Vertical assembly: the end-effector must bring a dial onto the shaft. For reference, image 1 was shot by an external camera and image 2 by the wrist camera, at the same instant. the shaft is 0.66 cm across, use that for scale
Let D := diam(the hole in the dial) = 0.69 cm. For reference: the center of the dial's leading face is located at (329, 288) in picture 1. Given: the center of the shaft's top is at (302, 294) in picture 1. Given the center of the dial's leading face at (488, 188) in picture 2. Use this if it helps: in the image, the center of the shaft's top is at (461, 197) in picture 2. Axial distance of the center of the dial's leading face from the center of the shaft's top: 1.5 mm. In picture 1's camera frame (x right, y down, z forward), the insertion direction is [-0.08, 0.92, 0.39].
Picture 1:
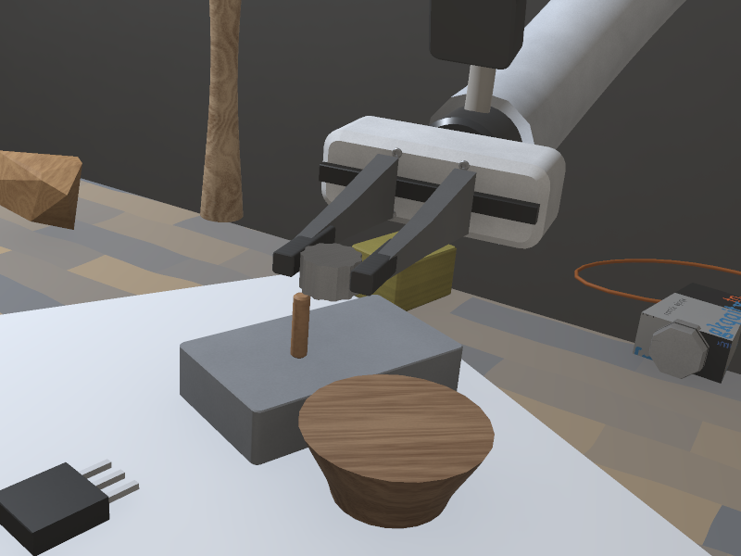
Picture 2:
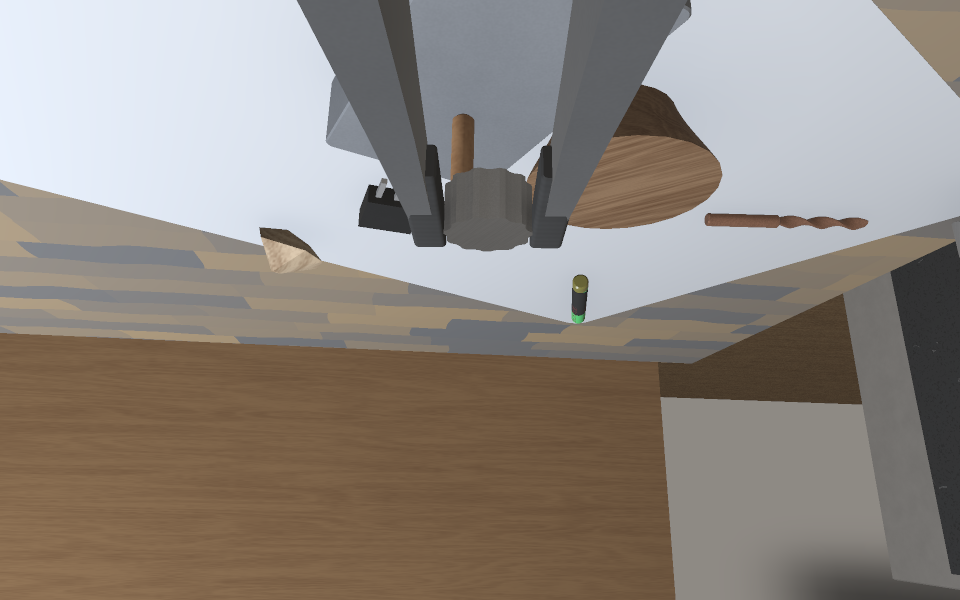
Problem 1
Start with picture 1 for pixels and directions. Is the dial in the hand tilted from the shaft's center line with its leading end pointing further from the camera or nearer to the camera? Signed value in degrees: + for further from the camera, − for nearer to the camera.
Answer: 1
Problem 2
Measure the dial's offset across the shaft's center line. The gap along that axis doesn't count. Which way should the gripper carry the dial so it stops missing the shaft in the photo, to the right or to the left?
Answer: It should carry it to the left.
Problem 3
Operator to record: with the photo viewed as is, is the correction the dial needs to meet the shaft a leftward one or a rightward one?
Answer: Leftward
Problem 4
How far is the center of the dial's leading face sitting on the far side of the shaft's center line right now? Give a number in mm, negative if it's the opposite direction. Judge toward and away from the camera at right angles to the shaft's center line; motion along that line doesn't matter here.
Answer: 4
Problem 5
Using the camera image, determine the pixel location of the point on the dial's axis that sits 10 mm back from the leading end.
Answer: (331, 264)
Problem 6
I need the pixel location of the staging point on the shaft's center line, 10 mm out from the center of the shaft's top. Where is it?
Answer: (303, 270)
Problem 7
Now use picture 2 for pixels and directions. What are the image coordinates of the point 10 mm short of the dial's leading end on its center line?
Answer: (488, 222)
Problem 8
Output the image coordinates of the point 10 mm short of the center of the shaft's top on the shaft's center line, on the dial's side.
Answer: (460, 229)
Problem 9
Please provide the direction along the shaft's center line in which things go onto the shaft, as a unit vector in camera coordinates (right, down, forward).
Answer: [0.01, -0.95, 0.31]
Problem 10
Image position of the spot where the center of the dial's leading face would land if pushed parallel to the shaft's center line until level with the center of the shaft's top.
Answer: (488, 183)
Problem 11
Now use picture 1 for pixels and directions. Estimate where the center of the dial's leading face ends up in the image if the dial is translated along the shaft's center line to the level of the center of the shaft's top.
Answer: (329, 291)
